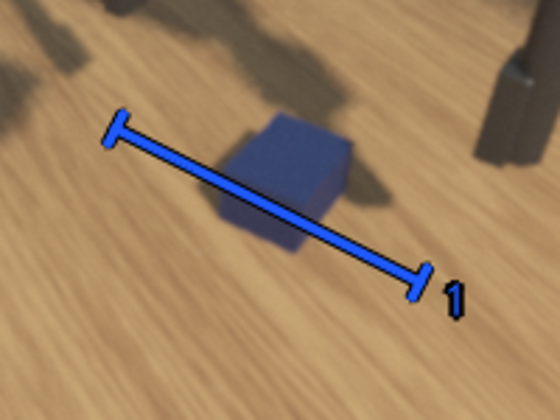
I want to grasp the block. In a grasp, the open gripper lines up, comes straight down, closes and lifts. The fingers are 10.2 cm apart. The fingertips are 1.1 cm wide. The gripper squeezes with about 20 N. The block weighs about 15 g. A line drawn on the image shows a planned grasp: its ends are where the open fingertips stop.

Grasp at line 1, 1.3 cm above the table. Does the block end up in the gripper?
Yes
